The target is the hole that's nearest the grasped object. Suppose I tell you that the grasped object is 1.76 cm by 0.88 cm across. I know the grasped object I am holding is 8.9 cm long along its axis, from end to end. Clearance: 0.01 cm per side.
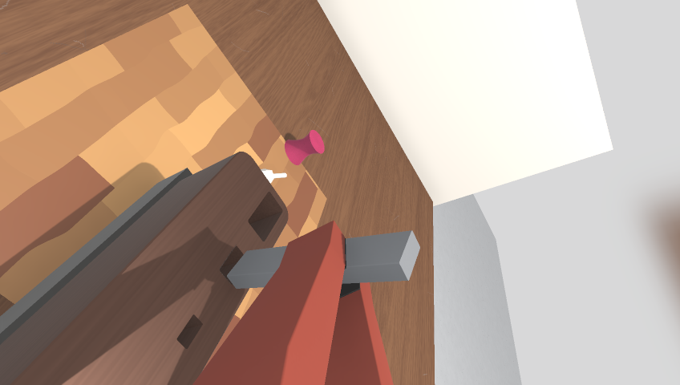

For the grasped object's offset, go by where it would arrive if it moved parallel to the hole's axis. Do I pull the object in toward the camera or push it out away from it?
Pull it in toward the camera, 1.6 mm.
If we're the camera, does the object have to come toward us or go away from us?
toward us
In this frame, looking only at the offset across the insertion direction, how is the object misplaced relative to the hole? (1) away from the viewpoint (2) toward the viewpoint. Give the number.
1
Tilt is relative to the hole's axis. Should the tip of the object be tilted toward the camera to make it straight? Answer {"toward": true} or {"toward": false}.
{"toward": true}
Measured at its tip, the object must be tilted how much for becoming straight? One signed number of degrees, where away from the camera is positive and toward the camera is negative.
-7°
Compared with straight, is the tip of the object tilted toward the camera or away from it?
The tip is tilted 7° away from the camera.
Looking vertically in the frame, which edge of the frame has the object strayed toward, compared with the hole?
The bottom edge
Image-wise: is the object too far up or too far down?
Too far down
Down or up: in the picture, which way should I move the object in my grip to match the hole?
up
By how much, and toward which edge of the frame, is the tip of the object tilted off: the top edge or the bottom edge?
8° toward the top edge
